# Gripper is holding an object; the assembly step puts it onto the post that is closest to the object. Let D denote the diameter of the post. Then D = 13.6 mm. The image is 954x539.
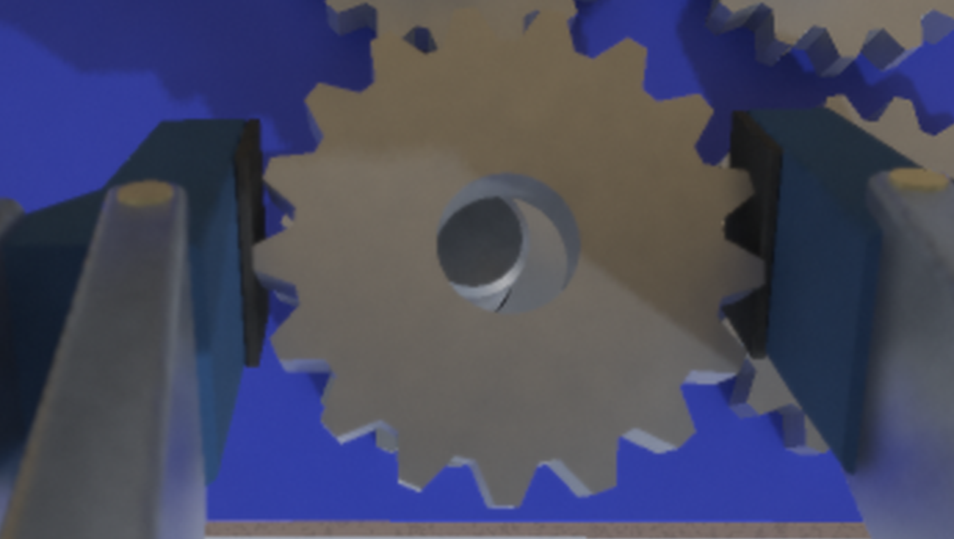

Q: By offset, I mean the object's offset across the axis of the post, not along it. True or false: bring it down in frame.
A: False
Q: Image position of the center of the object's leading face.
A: (499, 261)
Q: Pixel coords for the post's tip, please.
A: (472, 237)
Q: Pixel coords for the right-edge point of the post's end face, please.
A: (522, 237)
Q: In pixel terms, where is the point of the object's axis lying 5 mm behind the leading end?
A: (504, 251)
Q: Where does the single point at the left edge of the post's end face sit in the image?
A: (422, 237)
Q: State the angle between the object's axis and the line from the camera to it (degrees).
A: 13 degrees
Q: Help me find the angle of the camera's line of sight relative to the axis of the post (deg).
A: 11 degrees
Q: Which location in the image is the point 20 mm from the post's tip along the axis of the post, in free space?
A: (484, 200)
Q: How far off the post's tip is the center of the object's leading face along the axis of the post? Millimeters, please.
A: Unclear from nearly end-on: probably 1 to 17 mm. A side view would help.
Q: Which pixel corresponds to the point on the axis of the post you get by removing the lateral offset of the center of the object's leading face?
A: (478, 220)
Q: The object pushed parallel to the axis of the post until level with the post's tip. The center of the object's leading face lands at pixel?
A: (492, 276)
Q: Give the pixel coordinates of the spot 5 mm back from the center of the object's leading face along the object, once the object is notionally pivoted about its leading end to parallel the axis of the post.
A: (503, 253)
